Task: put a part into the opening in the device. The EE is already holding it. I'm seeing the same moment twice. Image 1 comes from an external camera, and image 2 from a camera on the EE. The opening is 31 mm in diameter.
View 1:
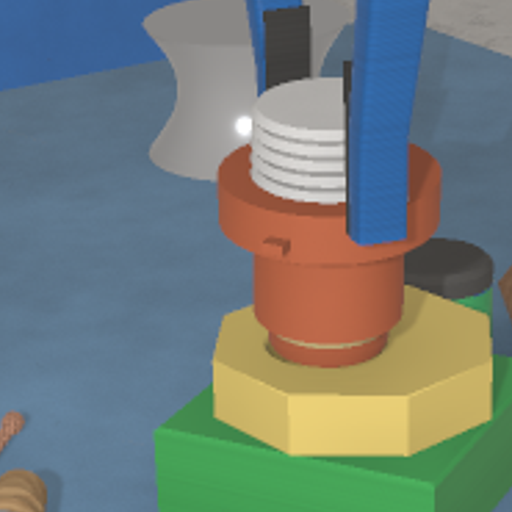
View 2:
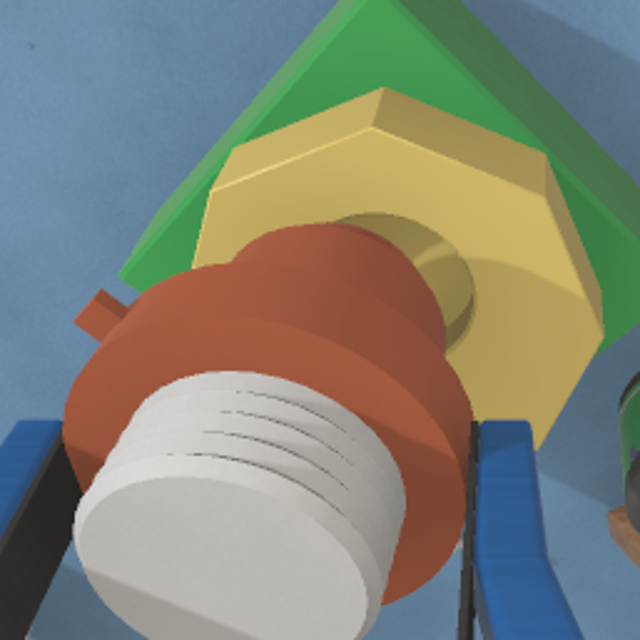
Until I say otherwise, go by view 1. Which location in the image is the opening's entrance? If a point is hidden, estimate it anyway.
(325, 342)

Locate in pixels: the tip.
(328, 340)

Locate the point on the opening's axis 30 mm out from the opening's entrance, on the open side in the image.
(323, 234)

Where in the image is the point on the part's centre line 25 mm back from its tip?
(328, 251)

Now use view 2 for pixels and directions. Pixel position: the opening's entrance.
(384, 297)

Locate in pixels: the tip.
(344, 299)

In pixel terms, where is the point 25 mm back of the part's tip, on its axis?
(307, 388)

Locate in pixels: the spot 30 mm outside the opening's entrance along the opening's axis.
(359, 404)

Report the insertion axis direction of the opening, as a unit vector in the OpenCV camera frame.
[0.02, -0.66, 0.75]

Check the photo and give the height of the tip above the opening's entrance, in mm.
3.3

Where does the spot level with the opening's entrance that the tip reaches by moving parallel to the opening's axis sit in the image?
(347, 288)

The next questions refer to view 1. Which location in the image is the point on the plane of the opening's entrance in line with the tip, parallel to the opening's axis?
(328, 352)

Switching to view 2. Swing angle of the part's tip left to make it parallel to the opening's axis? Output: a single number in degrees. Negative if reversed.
4

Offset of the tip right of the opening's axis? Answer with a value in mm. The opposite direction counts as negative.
-6.4
